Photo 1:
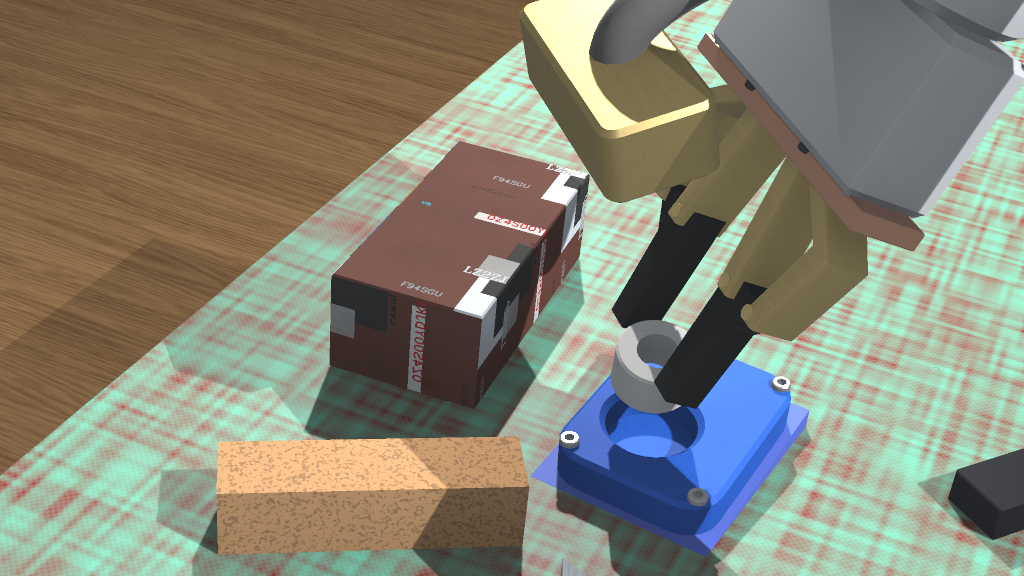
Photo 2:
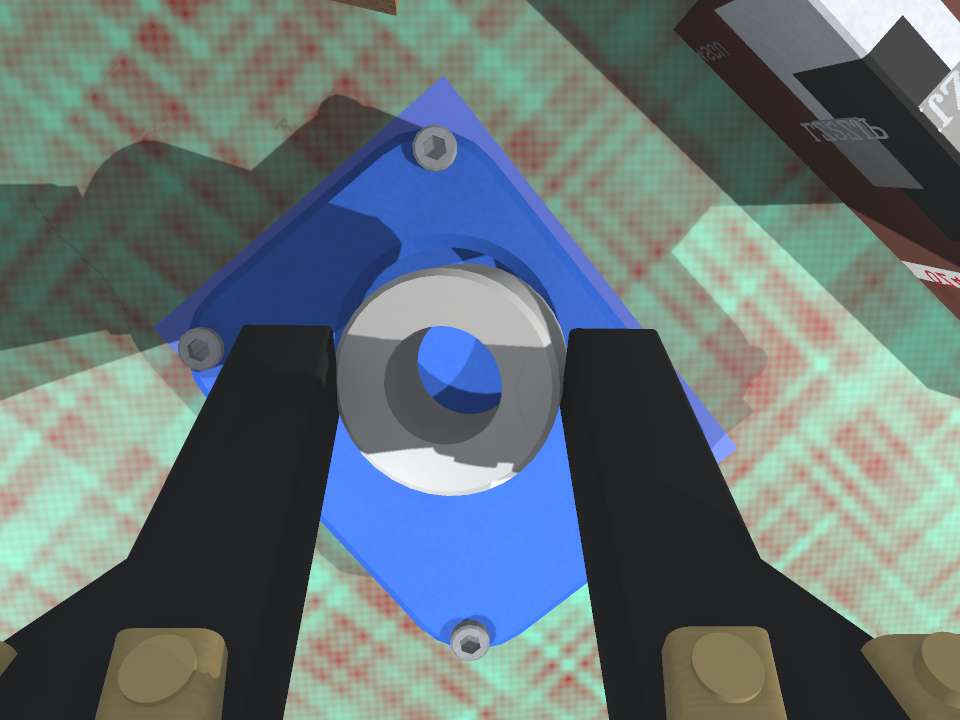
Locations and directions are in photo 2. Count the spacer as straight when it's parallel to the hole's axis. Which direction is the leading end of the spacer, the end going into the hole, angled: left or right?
right
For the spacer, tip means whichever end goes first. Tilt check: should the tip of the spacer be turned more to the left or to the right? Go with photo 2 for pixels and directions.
left
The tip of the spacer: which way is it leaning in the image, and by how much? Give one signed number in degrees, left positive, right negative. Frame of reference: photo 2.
-11.9°
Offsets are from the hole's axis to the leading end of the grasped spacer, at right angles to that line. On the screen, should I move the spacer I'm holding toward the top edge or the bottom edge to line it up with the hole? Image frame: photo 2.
bottom
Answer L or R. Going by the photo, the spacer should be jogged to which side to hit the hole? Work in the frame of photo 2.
L
